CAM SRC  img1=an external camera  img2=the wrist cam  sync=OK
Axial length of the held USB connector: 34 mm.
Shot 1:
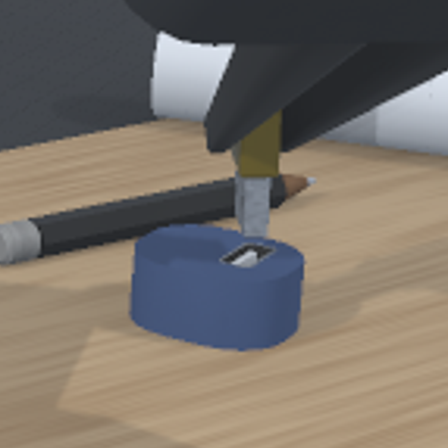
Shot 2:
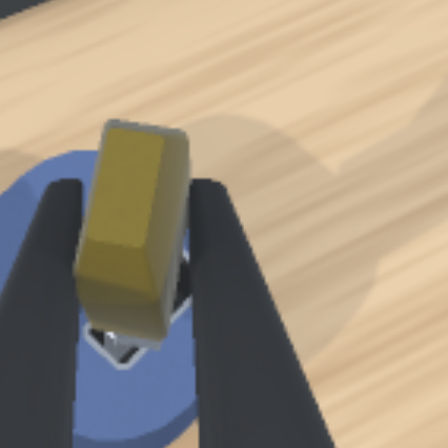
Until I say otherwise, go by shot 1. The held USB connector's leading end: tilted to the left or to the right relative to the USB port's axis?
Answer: right
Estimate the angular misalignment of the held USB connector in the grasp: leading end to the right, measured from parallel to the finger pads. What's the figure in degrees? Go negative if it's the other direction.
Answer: +3
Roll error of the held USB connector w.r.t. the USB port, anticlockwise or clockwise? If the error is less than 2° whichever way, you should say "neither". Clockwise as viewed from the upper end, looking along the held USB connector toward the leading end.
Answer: anticlockwise
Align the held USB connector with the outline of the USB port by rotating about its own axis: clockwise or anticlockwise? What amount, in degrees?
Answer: clockwise, 32°
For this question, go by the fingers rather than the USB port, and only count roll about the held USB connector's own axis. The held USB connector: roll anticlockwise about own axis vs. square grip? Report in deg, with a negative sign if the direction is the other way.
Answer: -11
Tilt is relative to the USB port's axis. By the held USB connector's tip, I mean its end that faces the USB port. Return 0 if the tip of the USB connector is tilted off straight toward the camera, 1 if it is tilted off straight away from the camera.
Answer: 1
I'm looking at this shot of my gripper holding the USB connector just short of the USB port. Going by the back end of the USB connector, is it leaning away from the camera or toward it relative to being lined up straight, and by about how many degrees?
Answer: Toward the camera, 6°
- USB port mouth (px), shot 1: (248, 255)
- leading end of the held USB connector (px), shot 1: (250, 224)
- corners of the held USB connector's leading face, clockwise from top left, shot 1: (233, 211), (258, 210), (268, 237), (243, 238)
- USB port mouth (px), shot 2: (147, 304)
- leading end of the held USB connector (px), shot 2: (149, 287)
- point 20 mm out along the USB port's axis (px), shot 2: (153, 240)
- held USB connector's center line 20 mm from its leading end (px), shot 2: (137, 234)
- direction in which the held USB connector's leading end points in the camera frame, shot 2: [0.06, 0.42, 0.90]
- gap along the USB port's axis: 5.9 mm
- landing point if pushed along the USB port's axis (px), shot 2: (147, 304)
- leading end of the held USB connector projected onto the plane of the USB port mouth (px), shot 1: (248, 255)
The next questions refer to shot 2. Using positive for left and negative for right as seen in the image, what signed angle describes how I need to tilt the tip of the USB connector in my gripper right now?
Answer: 4°
